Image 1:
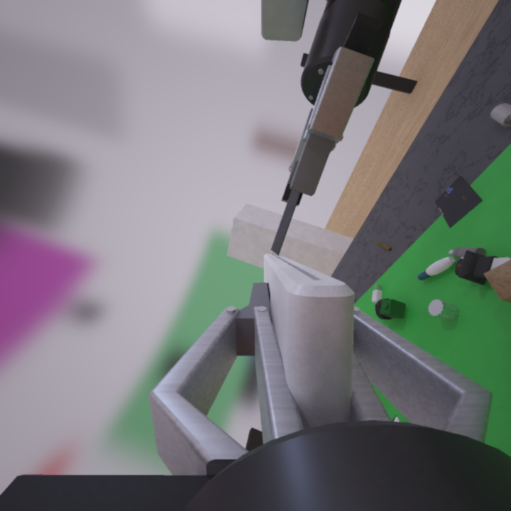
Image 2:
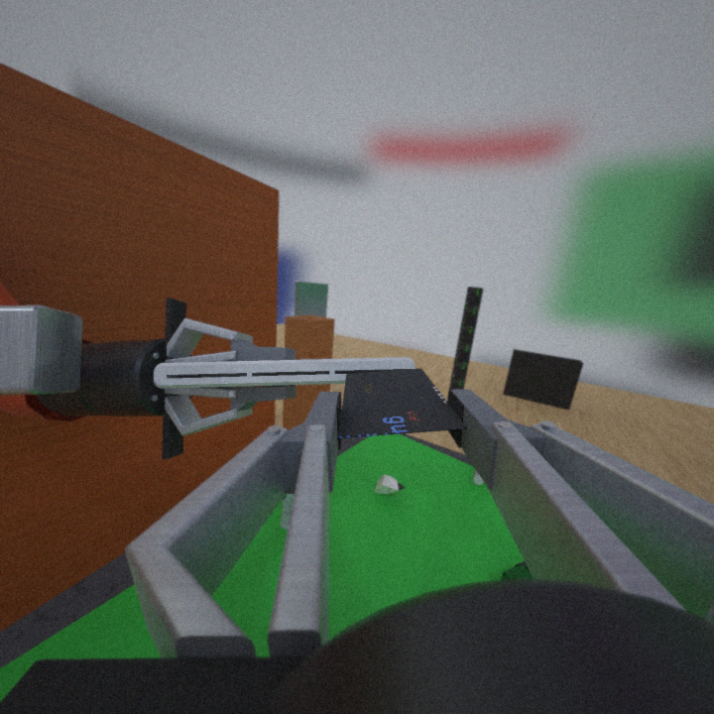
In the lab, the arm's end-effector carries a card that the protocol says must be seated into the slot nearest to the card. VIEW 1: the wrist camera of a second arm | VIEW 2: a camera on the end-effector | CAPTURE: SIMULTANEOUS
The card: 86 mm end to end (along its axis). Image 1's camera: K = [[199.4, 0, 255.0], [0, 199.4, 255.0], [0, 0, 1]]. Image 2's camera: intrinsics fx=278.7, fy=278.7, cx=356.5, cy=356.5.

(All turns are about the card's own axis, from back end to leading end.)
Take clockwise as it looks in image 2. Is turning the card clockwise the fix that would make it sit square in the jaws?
Yes
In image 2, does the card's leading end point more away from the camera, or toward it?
Away
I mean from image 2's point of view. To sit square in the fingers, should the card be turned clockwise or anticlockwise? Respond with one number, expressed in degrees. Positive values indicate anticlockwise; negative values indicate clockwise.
-4
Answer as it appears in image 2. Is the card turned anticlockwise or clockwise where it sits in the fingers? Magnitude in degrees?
4° anticlockwise
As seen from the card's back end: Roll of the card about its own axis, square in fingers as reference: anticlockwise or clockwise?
Anticlockwise
